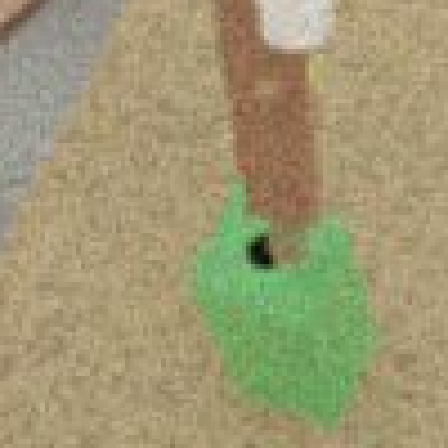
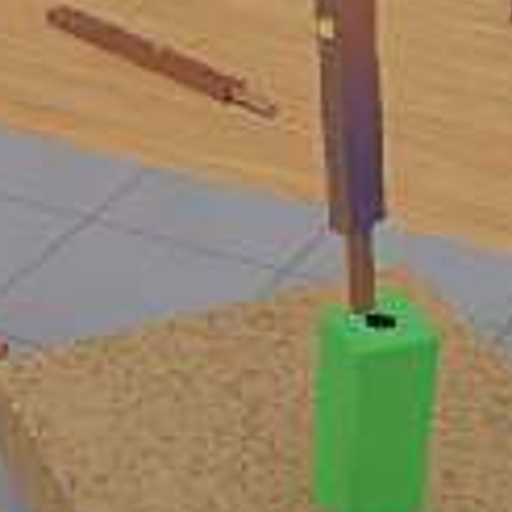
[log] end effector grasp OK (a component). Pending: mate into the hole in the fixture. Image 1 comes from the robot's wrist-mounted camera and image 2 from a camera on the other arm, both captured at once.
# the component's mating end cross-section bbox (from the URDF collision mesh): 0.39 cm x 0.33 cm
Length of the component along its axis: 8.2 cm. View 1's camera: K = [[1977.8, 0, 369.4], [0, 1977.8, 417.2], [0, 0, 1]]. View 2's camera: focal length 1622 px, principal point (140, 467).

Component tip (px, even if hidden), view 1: (289, 251)
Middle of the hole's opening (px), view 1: (266, 251)
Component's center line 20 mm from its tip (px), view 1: (280, 170)
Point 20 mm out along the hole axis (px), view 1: (235, 160)
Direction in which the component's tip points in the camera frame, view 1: [0.00, 0.27, 0.96]
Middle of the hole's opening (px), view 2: (380, 321)
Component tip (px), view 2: (362, 309)
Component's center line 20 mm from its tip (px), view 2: (354, 176)
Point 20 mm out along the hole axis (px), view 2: (389, 187)
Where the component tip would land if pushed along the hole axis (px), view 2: (360, 325)
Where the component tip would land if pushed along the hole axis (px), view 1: (293, 261)
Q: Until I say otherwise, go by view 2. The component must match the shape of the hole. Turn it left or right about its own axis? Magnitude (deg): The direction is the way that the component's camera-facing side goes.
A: Can't tell exactly from this view: probably between 33 degrees left and 4 degrees left. I'd look again from closer, or from another side.
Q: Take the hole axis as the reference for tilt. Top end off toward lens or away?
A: toward
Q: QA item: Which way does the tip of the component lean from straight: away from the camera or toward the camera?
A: The tip leans 2° away from the camera.
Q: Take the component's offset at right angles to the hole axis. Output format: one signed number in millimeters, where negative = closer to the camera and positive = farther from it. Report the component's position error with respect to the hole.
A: -1.5
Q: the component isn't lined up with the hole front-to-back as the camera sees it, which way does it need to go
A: back, away from the camera
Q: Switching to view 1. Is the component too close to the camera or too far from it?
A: Too close
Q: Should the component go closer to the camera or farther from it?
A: Farther
